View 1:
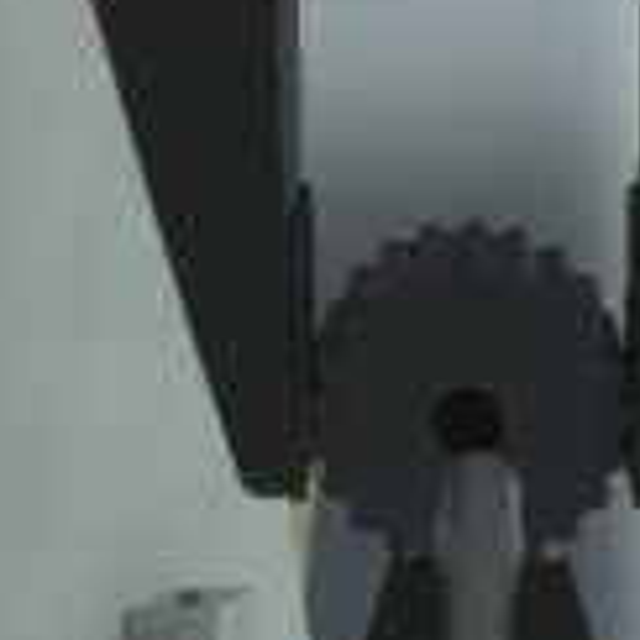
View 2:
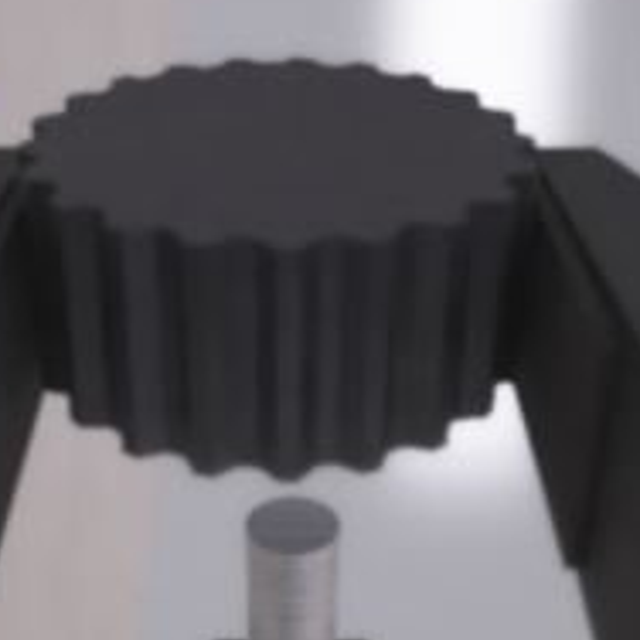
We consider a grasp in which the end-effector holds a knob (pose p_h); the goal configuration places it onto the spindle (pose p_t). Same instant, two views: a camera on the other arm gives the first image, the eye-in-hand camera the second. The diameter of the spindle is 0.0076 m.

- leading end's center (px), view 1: (468, 422)
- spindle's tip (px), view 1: (479, 488)
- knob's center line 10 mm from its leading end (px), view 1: (469, 385)
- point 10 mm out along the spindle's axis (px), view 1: (479, 445)
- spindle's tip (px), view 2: (292, 524)
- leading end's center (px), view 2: (277, 338)
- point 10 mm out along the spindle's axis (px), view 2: (293, 422)
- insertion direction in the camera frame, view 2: [0.00, 0.91, 0.42]
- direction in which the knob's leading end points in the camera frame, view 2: [0.00, 0.91, 0.42]
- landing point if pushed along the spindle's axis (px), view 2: (277, 519)
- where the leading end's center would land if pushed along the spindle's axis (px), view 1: (467, 494)
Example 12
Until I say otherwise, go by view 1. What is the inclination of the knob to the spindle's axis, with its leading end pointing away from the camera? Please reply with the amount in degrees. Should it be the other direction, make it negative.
0
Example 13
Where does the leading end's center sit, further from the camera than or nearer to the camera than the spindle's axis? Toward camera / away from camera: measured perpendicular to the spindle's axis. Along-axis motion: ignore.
further
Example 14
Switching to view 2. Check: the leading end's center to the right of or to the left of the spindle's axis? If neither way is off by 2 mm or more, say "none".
none
